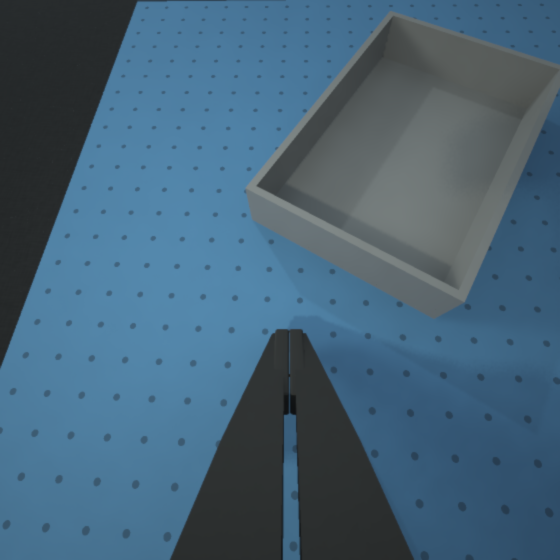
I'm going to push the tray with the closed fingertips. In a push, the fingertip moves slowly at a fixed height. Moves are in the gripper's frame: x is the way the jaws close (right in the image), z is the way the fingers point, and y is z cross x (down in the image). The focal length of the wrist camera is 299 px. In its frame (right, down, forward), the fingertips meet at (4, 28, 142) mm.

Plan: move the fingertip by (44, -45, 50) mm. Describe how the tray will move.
It slides along with almost no turn.

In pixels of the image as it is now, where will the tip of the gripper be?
(368, 215)

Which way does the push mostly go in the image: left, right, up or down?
up
